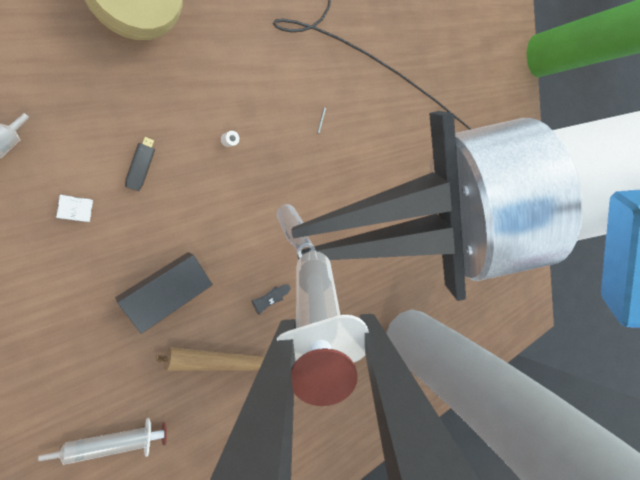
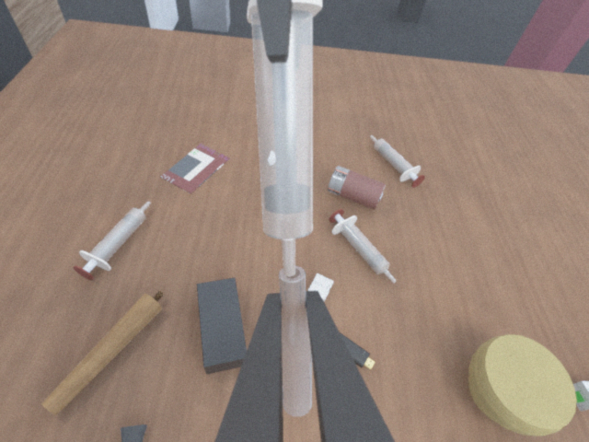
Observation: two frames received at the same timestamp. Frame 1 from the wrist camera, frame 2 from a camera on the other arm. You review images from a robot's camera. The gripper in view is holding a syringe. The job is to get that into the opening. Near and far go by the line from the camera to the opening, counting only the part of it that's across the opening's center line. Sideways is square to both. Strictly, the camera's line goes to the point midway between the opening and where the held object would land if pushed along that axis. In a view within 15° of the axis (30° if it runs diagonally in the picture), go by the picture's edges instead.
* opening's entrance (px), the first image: (306,252)
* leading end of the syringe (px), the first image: (312,253)
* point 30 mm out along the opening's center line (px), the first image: (318,274)
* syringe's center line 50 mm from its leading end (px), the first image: (316,299)
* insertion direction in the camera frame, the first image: [-0.22, -0.32, 0.92]
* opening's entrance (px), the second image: (292,273)
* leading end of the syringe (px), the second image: (289,273)
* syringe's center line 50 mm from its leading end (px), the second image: (285,131)
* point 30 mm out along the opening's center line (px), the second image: (289,201)
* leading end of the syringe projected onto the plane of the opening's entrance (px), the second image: (289,278)
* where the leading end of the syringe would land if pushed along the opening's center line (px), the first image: (311,252)

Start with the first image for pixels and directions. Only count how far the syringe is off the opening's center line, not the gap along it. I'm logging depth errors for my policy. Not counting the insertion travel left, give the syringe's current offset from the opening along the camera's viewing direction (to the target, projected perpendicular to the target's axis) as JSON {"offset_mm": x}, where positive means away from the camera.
{"offset_mm": 1.7}
